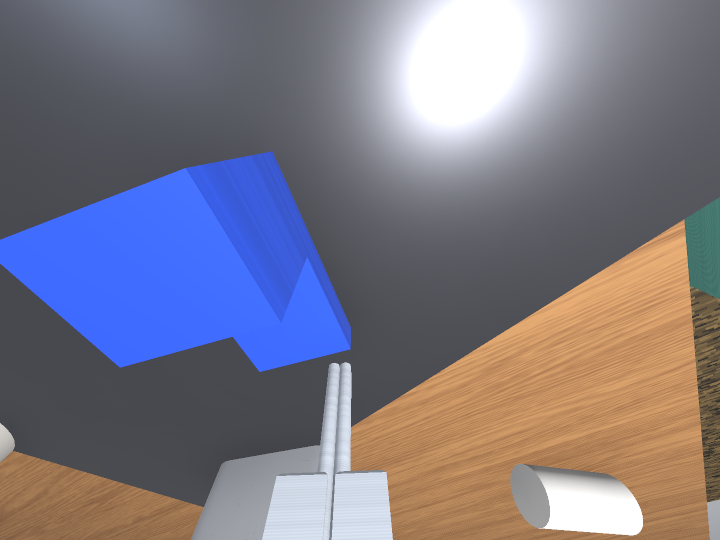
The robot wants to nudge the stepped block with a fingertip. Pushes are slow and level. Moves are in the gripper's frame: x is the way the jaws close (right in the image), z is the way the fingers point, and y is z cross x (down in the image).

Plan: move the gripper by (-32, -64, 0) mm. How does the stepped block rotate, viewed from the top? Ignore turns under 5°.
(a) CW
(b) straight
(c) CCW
c
